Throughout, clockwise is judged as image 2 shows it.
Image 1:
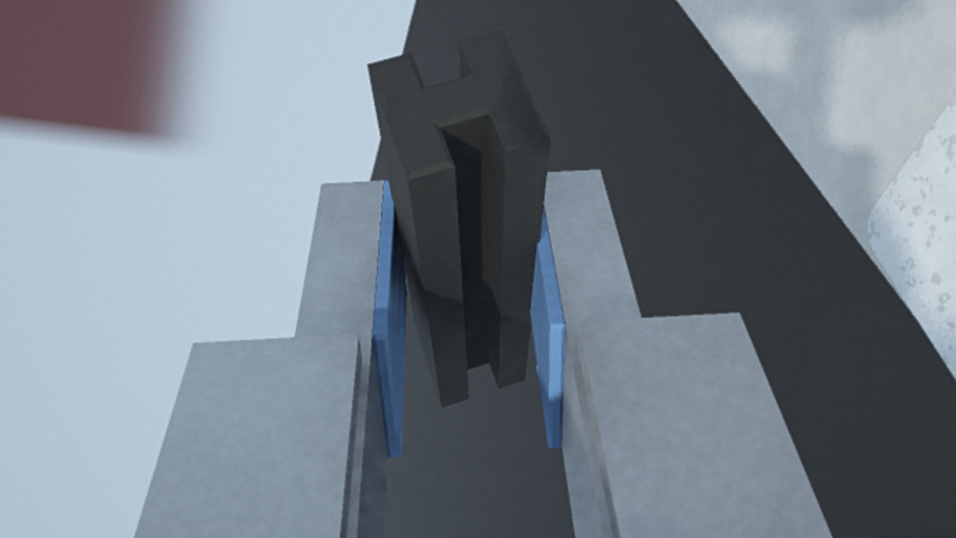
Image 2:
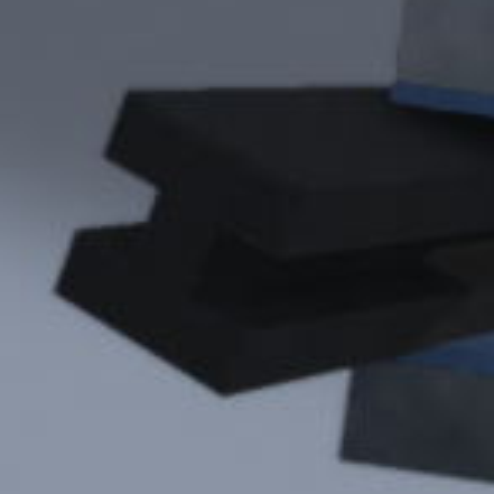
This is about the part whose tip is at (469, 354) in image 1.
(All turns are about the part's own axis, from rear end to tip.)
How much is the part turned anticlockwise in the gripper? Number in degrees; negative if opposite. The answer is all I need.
-16

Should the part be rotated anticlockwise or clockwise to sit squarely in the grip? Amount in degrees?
16 deg anticlockwise
